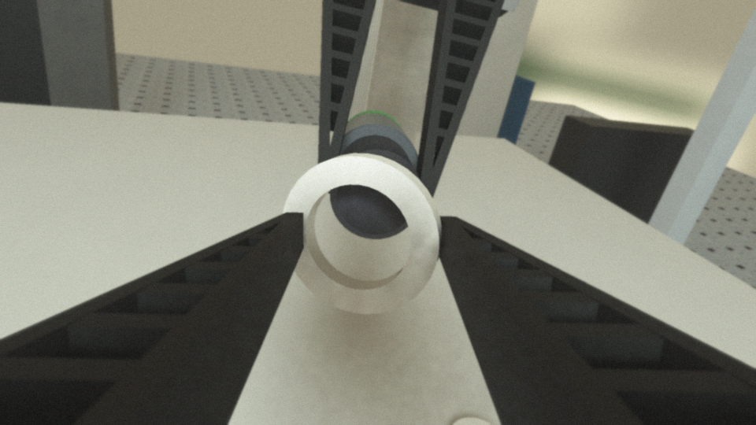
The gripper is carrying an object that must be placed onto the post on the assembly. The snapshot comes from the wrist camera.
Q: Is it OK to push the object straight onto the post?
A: Not yet. Swing the object's back end 17° to the right, pivoting on its leading end. Shift the object 0.34 cm to the right and 0.55 cm nearer to the camera. Then slide it straight on.
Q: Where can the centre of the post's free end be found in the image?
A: (376, 197)
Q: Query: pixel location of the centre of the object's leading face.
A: (363, 231)
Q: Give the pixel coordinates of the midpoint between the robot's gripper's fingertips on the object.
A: (370, 232)
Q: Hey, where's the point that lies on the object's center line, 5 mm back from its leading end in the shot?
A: (357, 238)
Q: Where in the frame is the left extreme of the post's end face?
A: (336, 198)
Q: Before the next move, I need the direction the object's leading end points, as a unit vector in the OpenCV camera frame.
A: [0.27, -0.26, 0.93]
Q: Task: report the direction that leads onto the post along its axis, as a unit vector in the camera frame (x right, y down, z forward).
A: [-0.02, -0.28, 0.96]
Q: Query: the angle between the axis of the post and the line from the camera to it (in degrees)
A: 14
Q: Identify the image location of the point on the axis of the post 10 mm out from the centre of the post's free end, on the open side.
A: (377, 207)
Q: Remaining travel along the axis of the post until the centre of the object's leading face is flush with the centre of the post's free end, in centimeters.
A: Can't tell exactly when looking along the axis: roughly 0.30 to 1.60 cm. A side view would settle it.
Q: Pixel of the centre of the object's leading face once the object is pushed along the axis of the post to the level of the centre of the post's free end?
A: (363, 217)
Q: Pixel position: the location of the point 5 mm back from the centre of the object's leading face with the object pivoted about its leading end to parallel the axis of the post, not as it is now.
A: (363, 238)
